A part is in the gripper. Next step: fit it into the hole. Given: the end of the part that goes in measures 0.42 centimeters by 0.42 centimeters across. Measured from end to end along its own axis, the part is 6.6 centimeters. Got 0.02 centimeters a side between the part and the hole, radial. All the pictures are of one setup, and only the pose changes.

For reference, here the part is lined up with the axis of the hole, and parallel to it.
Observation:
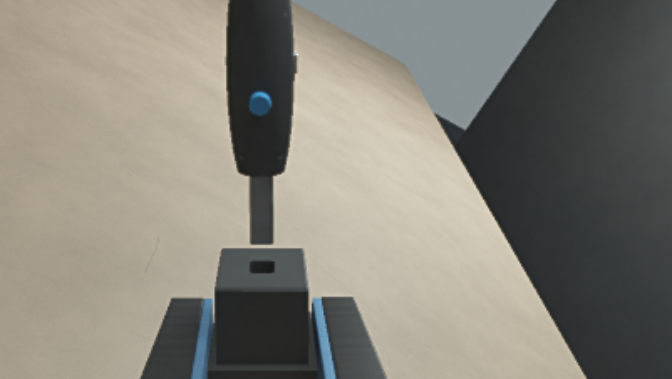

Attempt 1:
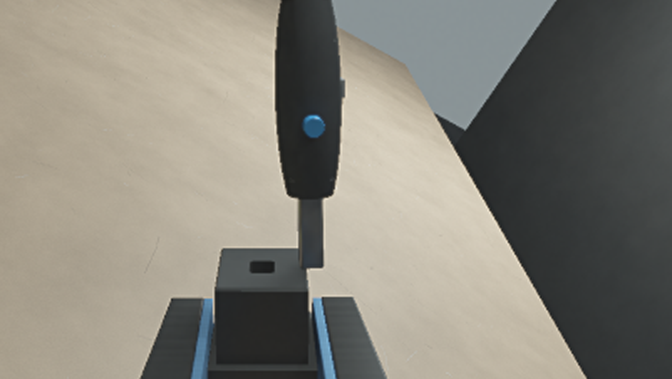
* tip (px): [311, 264]

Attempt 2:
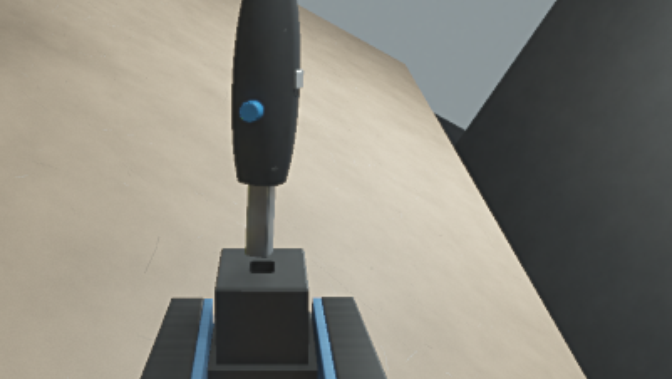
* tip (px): [258, 253]

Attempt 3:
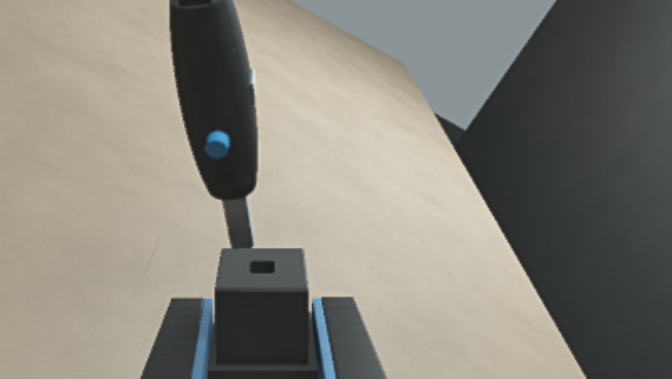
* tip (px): [242, 240]

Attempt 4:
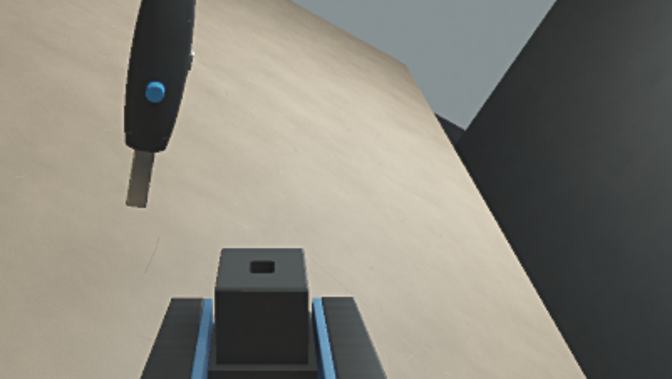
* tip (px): [136, 202]

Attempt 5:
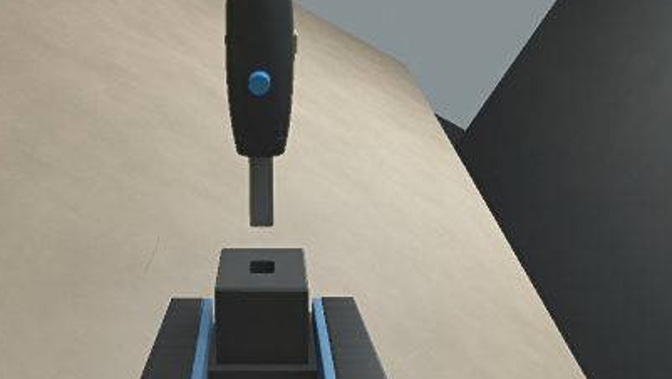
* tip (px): [261, 222]

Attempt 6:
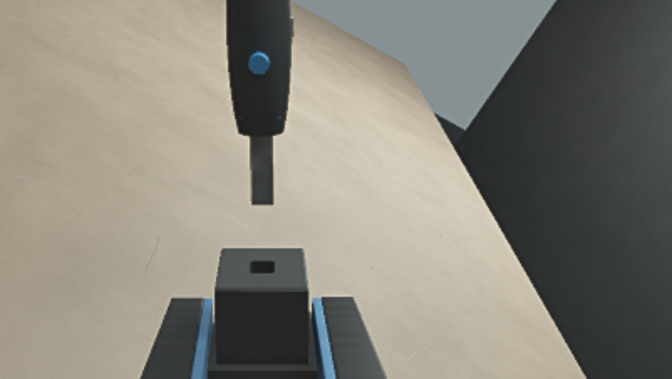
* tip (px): [262, 201]

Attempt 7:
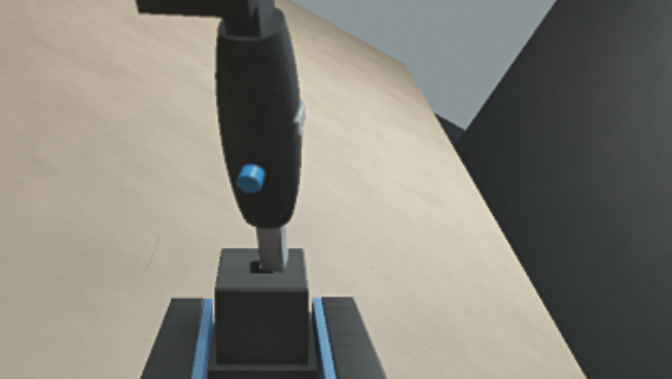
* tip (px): [274, 262]
